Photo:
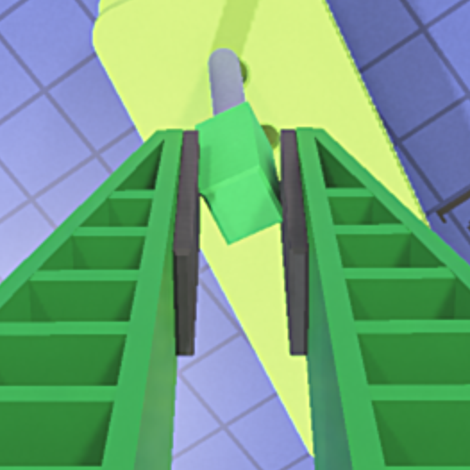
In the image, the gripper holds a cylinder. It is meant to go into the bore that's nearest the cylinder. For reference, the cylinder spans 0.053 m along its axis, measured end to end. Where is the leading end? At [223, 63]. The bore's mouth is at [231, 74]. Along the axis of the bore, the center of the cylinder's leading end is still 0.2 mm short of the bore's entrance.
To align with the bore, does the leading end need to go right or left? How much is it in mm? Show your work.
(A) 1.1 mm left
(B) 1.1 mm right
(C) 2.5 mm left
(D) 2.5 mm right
Leading end at [223, 63], bore at [231, 74]
Gap along the axis ≈ 0.2 mm
Pushed straight in, it lands at [223, 62]
Its miss has a component of 7.3 px left
Scale that way ≈ 6.78 px/mm
Offset = 7.3 / 6.78 = 1.1 mm
Answer: B
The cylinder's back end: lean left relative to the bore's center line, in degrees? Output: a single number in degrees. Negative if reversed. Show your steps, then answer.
Leading end at [223, 63]
50 mm back along its center line: [242, 198]
If it were straight, that would be at [231, 198]
The difference has a component of 11.3 px right
At about 8.77 px/mm, that's 11.3 / 8.77 = 1.3 mm
Its back end leans asin(1.3 / 50) = 1° that way, so its leading end points left
Answer: -1
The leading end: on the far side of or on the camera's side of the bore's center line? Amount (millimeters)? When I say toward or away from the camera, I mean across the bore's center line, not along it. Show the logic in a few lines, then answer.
Leading end at [223, 63], bore at [231, 74]
Gap along the axis ≈ 0.2 mm
Pushed straight in, it lands at [223, 62]
Its miss has a component of 12.9 px towards the camera
Scale that way ≈ 6.45 px/mm
Offset = 12.9 / 6.45 = 2.0 mm
Answer: Camera's side, 2.0 mm
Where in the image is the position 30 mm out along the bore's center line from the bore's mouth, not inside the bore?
[236, 149]
